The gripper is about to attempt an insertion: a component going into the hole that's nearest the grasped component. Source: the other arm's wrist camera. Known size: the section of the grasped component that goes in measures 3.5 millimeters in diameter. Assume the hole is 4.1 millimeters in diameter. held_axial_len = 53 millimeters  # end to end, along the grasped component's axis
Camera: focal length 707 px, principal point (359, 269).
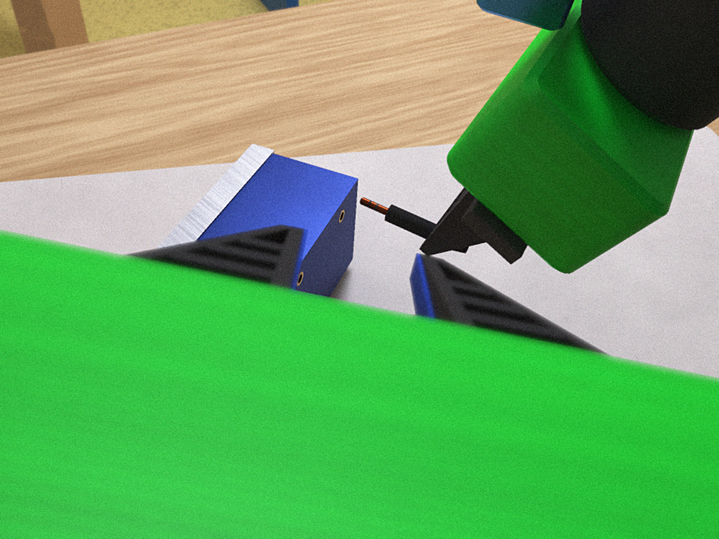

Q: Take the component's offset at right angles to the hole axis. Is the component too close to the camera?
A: No.
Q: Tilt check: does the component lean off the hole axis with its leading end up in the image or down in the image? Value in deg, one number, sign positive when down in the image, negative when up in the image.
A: -7
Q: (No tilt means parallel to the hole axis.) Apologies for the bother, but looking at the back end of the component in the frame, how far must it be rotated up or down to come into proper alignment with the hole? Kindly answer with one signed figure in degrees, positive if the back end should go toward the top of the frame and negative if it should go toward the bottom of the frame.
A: +7°
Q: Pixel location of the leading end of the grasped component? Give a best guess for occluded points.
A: (360, 200)
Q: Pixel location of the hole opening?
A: (341, 216)
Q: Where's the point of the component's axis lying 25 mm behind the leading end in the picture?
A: (410, 222)
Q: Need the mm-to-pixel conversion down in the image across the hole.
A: 2.2
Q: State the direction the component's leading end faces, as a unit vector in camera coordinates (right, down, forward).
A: [-0.88, -0.42, 0.23]
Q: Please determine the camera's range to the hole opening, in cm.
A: 31.7 cm
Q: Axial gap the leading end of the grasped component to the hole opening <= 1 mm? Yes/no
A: No
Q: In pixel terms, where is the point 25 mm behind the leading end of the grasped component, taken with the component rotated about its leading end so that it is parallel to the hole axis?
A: (413, 216)
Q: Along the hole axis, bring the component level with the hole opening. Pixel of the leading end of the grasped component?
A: (349, 196)
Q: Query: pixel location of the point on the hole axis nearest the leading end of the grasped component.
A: (352, 219)
